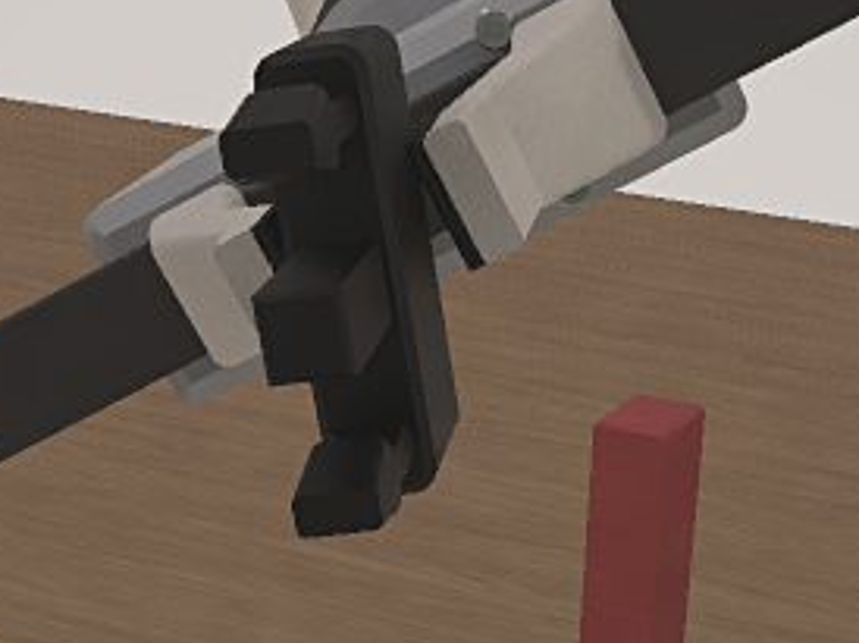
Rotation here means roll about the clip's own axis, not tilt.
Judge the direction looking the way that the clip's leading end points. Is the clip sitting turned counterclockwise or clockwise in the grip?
counterclockwise
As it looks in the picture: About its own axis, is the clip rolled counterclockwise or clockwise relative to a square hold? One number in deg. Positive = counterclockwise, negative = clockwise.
-19
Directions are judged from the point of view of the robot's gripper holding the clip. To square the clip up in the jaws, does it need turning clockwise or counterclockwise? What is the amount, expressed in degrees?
19° clockwise
